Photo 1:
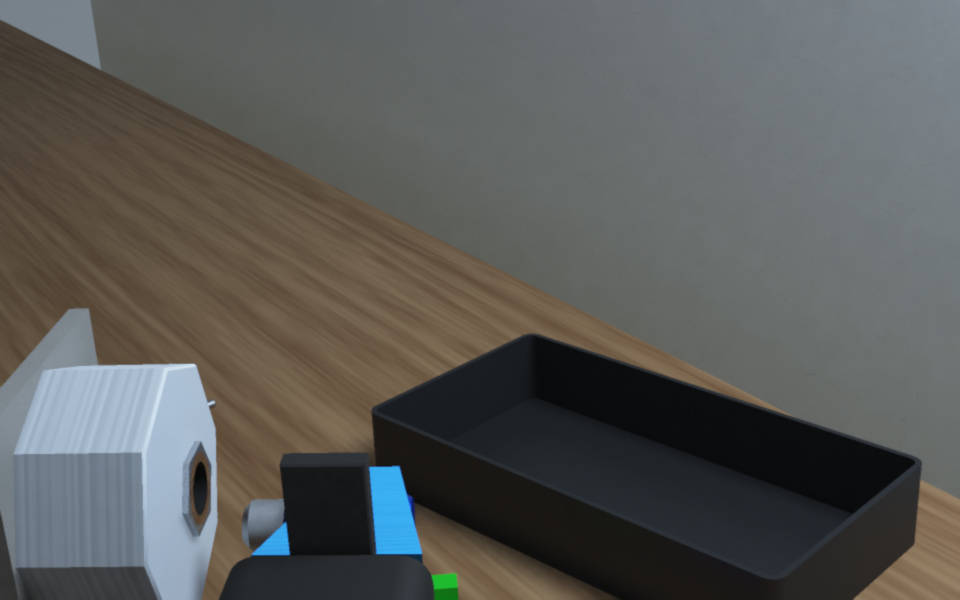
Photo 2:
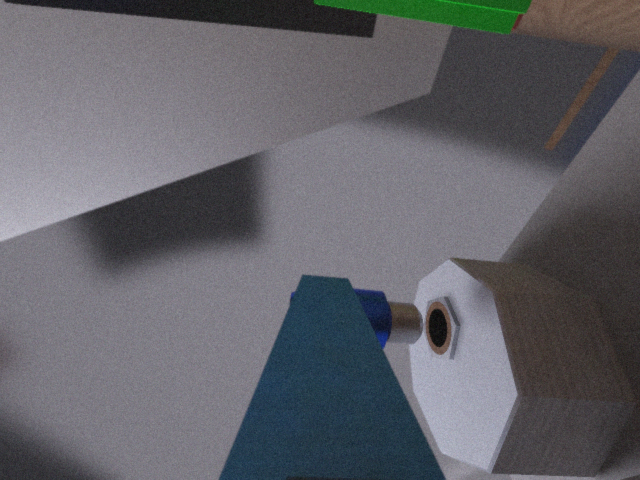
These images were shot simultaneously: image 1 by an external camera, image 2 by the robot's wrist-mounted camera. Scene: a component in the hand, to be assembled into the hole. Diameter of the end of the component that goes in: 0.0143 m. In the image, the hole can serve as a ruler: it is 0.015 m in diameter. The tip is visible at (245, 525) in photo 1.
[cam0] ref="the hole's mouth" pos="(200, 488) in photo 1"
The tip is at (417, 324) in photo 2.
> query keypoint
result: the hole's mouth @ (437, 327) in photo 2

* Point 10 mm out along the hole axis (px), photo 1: (235, 487)
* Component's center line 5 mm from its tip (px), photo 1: (263, 525)
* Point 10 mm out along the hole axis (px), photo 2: (413, 325)
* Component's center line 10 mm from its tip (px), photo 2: (390, 321)
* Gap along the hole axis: 13.1 mm
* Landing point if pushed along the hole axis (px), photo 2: (451, 326)
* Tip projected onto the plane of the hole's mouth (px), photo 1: (199, 526)
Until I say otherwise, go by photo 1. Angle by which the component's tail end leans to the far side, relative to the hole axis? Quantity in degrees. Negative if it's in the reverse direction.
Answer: 0.8
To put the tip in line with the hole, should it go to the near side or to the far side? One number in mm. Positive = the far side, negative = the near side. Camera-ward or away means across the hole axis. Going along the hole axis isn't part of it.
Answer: 0.1
